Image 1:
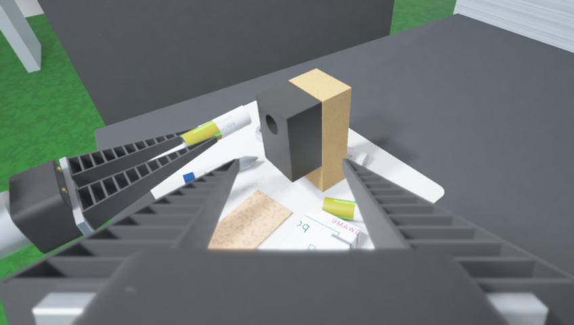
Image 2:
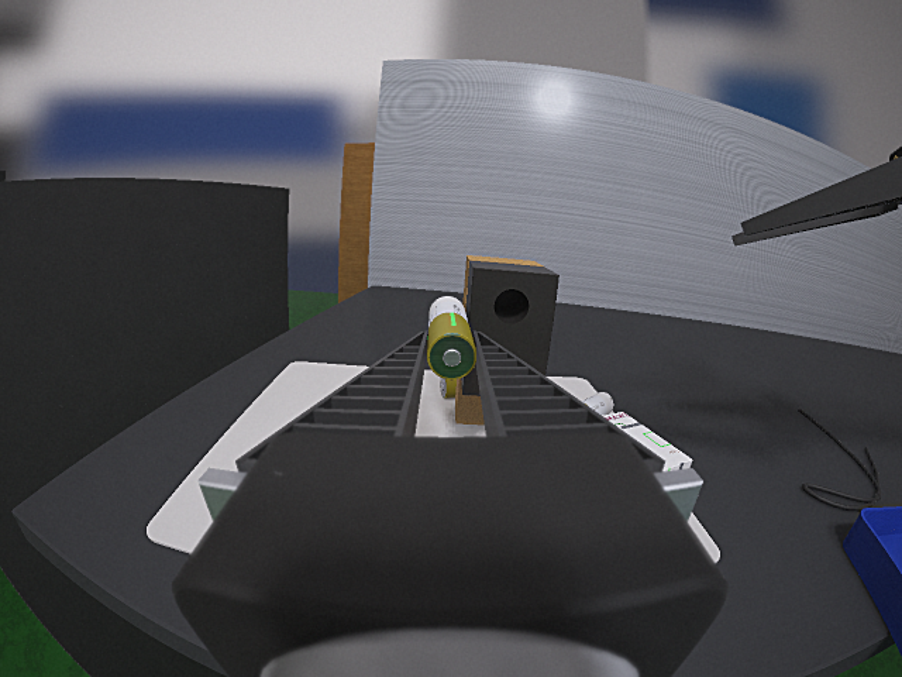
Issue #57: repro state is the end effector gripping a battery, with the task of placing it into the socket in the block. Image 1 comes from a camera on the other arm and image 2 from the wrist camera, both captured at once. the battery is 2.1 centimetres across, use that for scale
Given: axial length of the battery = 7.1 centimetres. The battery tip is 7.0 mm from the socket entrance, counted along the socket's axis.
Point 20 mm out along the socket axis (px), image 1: [254, 133]
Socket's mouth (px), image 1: [271, 124]
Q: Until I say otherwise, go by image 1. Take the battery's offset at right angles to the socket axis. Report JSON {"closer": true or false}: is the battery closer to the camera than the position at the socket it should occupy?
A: {"closer": false}
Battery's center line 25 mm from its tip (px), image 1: [225, 125]
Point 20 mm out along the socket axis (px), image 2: [517, 314]
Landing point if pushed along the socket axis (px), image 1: [251, 112]
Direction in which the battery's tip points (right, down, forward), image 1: [0.78, -0.48, 0.40]
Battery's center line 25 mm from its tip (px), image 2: [448, 326]
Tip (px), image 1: [246, 115]
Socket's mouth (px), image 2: [511, 306]
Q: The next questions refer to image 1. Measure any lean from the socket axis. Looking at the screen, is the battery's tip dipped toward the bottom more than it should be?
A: No
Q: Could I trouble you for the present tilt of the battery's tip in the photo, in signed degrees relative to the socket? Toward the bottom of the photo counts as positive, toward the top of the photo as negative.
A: -2°
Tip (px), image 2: [447, 313]
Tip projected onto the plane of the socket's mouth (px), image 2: [447, 311]
